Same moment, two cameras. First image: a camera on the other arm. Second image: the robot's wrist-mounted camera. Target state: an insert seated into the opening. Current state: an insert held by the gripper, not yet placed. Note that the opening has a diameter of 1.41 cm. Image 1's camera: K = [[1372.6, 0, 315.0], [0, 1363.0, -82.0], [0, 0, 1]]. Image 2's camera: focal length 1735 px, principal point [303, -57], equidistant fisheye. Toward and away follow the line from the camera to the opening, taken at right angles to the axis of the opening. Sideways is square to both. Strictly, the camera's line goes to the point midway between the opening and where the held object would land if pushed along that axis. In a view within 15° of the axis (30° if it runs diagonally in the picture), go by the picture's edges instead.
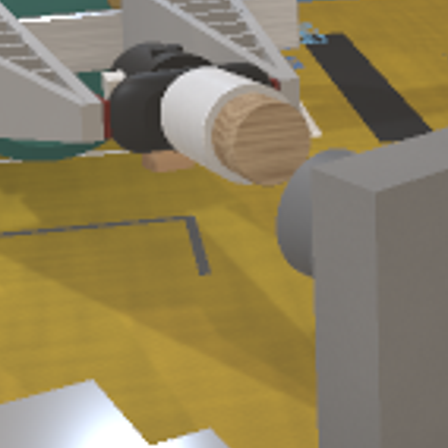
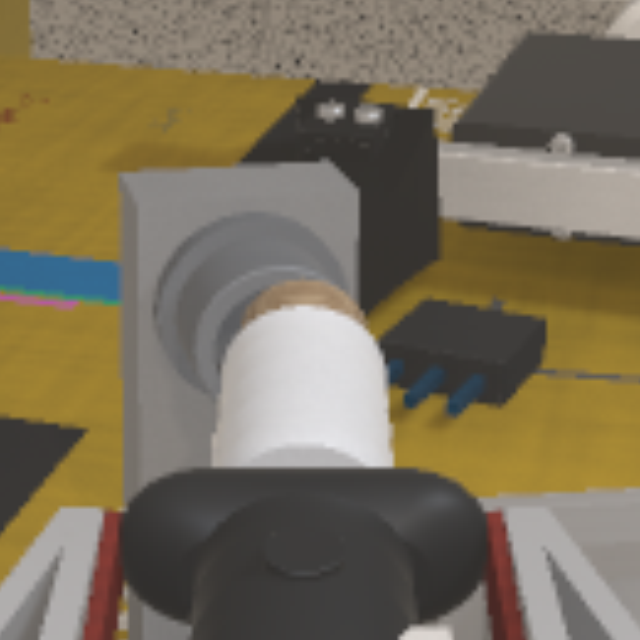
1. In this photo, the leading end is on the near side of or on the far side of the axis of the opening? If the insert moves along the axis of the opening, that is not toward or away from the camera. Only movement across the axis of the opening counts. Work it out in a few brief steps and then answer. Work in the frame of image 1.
Image 1: leading end at [272, 144], opening at [326, 211]
Image 2: leading end at [303, 333], opening at [276, 346]
Let g be the gap along the axis, d the offset away from image 1's camera, and s the offset downward in image 1
s ≈ -6.2 mm
In image 1 it looks 11.2 mm out along the axis: 0.69 g - 0.73 d - 0.02 s = 11.2
In image 2 it looks 3.0 mm across the axis (right is positive): -1.0 d - 0.02 s = 3.0
Solving: g = 13.0 mm, d = -2.9 mm
Answer: Near side

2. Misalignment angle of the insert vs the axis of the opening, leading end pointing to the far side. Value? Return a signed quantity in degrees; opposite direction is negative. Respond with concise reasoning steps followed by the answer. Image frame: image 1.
Leading end at [272, 144]
50 mm back along its center line: [171, 97]
If it were straight, that would be at [103, 80]
The difference has a component of 63.2 px to the far side
At about 4.57 px/mm, that's 63.2 / 4.57 = 13.8 mm
Its back end leans asin(13.8 / 50) = 16° that way, so its leading end points to the near side
Answer: -16
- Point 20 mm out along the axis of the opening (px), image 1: [244, 176]
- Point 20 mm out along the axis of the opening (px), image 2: [326, 420]
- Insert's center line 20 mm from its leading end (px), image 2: [303, 436]
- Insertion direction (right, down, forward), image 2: [-0.26, -0.16, 0.95]
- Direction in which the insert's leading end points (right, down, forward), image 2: [0.00, -0.27, 0.96]
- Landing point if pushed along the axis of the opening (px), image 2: [272, 289]
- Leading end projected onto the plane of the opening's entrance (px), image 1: [328, 165]
